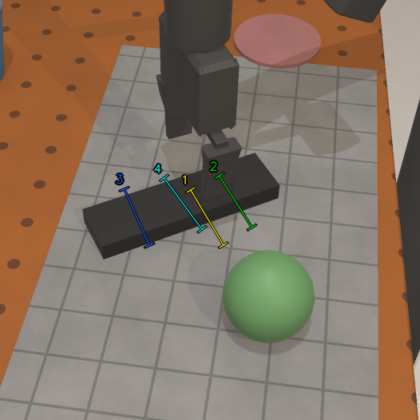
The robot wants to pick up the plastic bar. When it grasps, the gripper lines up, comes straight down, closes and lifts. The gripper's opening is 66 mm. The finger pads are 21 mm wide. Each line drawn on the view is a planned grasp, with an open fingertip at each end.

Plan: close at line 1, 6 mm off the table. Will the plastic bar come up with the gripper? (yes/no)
no
